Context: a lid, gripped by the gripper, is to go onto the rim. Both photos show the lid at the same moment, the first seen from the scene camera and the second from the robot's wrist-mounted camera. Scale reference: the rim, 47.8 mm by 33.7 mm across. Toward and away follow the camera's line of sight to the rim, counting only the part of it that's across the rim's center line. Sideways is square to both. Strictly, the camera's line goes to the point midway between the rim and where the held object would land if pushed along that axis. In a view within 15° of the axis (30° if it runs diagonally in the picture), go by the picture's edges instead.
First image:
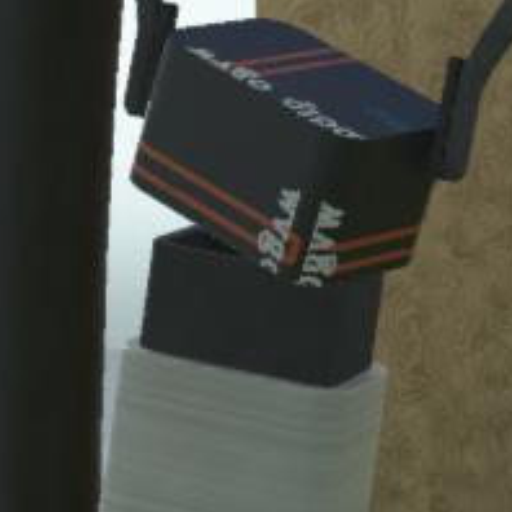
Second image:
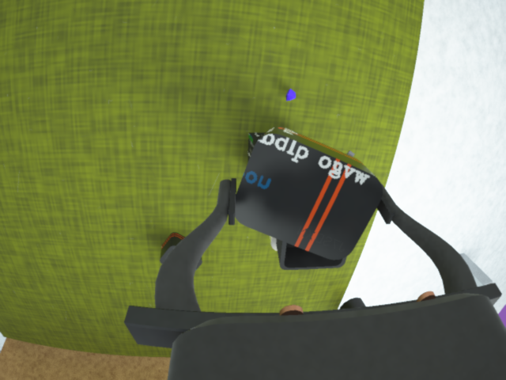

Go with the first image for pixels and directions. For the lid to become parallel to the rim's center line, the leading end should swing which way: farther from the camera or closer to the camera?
closer

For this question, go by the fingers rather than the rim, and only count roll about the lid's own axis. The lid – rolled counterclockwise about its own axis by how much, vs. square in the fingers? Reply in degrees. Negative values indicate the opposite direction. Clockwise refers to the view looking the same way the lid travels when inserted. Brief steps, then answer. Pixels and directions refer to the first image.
Across its leading end, its midline runs from [175, 162] to [367, 277]
Square in the fingers, that would run from [153, 171] to [388, 268]
So it's rolled about 19° clockwise
So: -19

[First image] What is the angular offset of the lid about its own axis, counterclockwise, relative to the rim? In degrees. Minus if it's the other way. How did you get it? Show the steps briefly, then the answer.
Across its leading end, its midline runs from [175, 162] to [367, 277]
Matched to the rim, that would run from [153, 170] to [387, 268]
So it's rolled about 18° clockwise
So: -18

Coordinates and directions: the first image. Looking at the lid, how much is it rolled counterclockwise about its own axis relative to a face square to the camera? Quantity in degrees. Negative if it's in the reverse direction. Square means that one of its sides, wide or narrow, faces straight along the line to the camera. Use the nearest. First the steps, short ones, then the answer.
Across its leading end, its midline runs from [175, 162] to [367, 277]
Square to the camera, that would run from [143, 181] to [395, 256]
So it's rolled about 34° clockwise
So: -34

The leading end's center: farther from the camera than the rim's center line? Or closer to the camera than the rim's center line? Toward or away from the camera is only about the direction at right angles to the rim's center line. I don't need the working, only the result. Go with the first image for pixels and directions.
closer

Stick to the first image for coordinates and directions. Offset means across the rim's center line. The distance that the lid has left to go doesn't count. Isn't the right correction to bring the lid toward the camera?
No
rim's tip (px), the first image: [270, 250]
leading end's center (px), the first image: [269, 218]
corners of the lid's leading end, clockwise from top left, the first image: [112, 174], [235, 151], [426, 263], [306, 293]
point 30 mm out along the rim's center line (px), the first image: [288, 121]
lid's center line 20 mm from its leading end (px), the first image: [294, 131]
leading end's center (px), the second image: [305, 179]
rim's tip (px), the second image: [316, 250]
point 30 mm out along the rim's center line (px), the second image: [326, 282]
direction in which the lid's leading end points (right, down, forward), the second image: [0.15, -0.30, 0.94]
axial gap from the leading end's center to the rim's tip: 18.3 mm
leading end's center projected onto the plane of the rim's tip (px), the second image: [298, 165]
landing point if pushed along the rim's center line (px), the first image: [257, 305]

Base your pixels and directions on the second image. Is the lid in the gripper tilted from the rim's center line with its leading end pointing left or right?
right

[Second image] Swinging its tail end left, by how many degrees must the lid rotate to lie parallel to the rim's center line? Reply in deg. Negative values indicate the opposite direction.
-6
